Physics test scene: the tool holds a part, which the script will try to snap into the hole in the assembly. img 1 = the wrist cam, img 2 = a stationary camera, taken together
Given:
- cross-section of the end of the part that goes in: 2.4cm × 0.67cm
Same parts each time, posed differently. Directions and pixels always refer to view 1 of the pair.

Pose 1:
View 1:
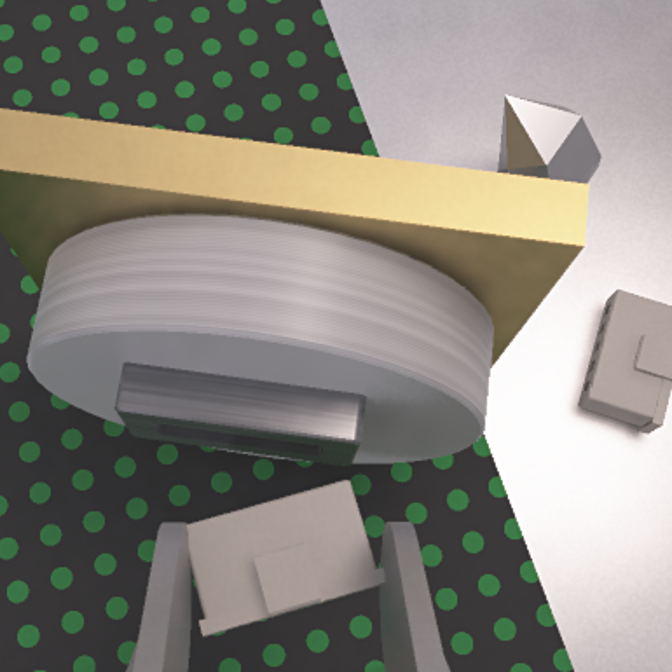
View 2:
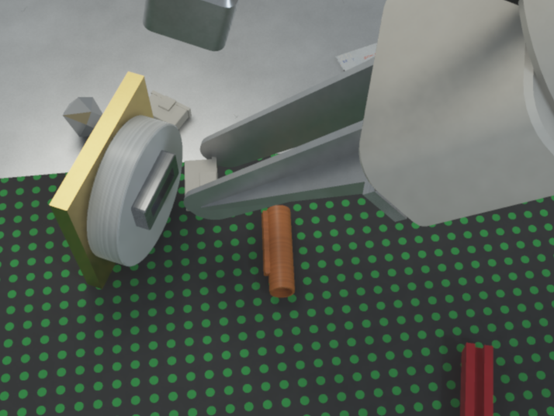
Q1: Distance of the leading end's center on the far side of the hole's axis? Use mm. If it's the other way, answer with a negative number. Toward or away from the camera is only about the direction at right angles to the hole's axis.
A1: -3
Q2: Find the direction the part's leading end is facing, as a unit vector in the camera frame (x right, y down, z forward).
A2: [-0.27, -0.93, 0.23]

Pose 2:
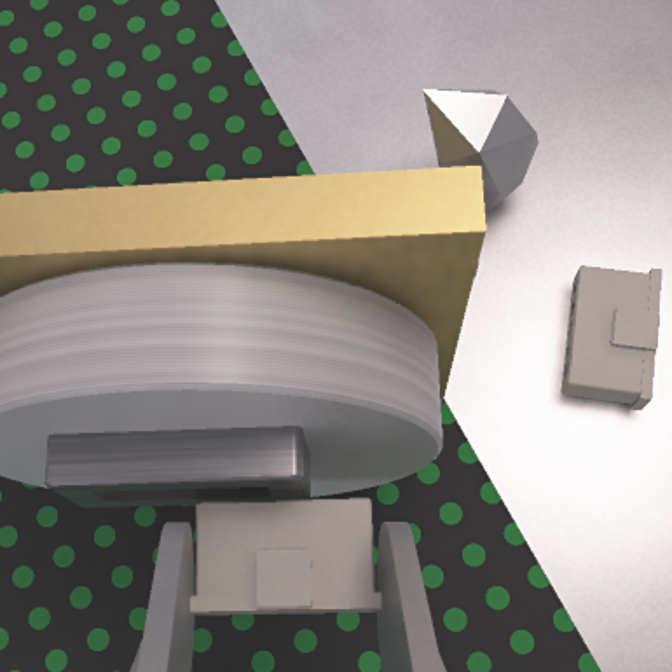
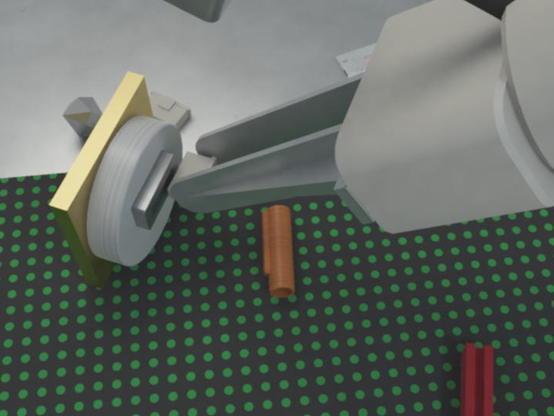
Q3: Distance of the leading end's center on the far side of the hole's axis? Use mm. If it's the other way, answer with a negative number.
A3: +2
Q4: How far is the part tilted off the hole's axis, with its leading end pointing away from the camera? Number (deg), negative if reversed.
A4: 0
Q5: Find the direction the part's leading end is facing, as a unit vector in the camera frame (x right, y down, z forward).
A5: [-0.01, -0.96, 0.28]

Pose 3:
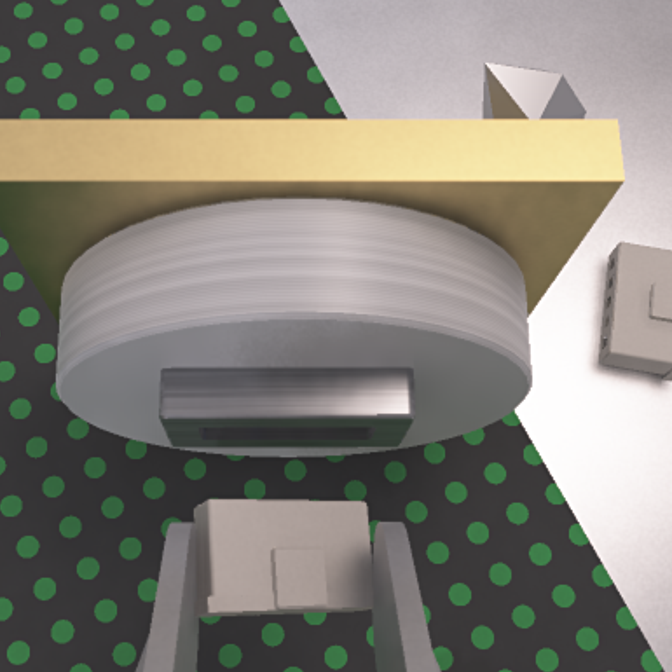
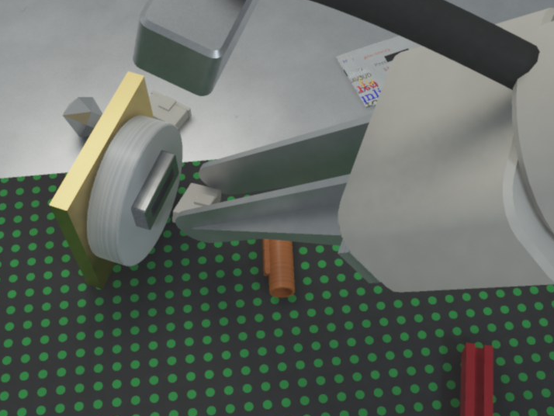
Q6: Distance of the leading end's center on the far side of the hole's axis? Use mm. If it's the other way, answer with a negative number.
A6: +2
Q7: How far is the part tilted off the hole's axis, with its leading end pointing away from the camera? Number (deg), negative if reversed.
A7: 0
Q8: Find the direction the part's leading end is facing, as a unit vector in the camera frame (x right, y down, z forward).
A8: [-0.06, -0.96, 0.27]

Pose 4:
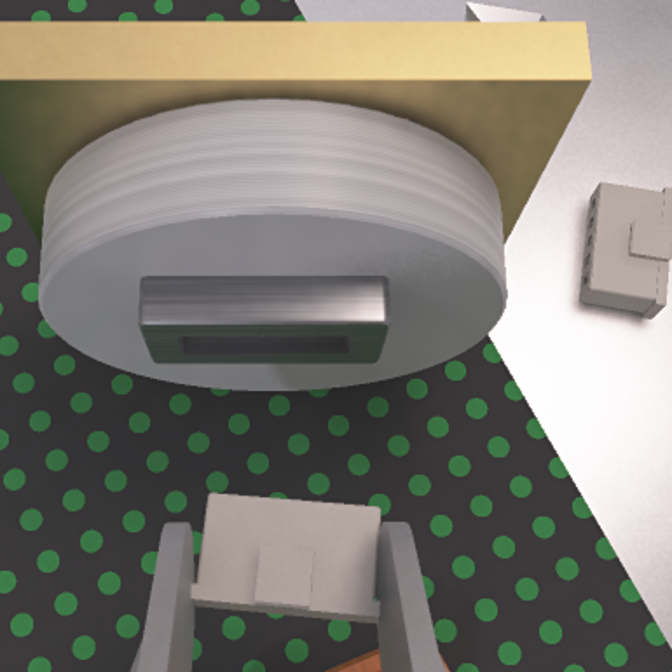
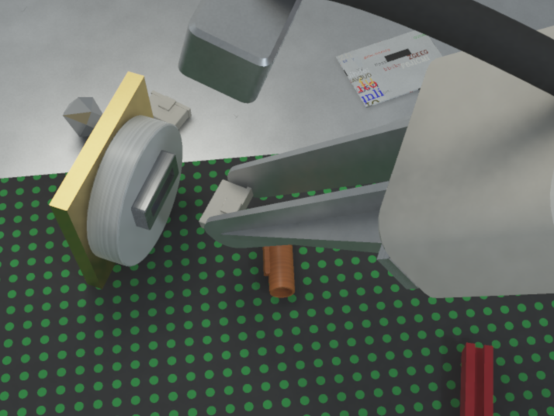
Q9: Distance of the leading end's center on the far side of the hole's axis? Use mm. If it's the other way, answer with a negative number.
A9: +4
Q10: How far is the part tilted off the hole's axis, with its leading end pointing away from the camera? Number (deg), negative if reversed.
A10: +3
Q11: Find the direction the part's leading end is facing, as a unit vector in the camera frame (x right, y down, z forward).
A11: [0.11, -0.94, 0.33]

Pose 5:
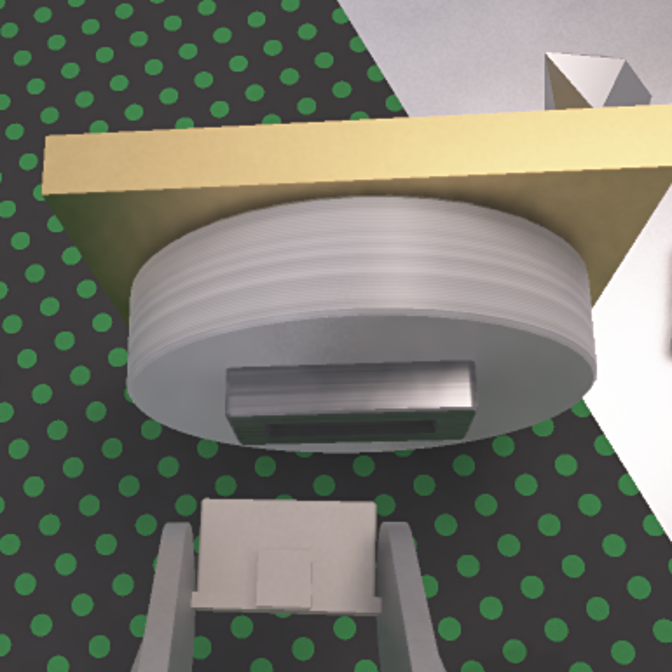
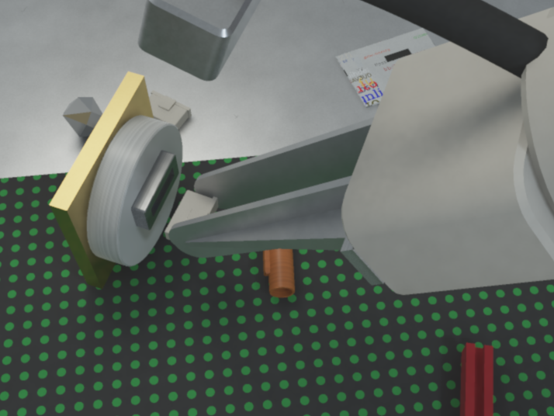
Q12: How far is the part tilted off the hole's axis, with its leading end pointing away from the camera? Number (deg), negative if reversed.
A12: 0
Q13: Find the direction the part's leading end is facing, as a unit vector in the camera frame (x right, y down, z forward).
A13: [0.04, -0.96, 0.27]

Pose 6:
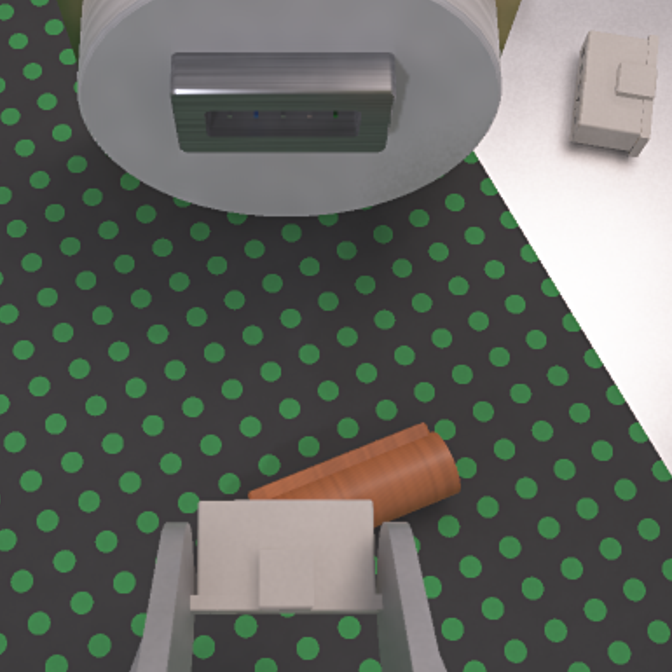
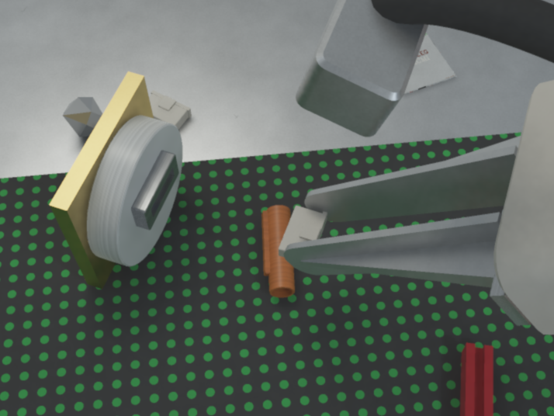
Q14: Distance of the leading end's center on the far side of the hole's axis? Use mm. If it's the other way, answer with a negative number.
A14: 0
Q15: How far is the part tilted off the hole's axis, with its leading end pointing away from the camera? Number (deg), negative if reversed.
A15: 0
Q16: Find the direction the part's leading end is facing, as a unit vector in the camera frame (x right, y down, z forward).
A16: [-0.01, -0.96, 0.27]
